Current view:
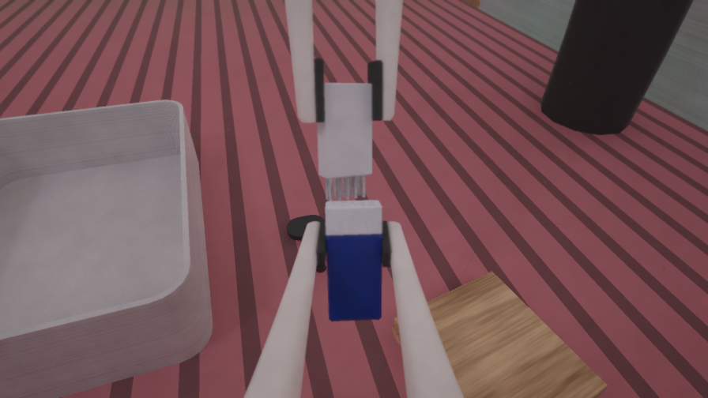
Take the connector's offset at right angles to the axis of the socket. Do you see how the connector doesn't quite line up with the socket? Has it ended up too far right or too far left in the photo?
It's ended up too far left.
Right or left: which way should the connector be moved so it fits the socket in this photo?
right
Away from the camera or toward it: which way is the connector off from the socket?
away
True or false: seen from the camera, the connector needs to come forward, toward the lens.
True
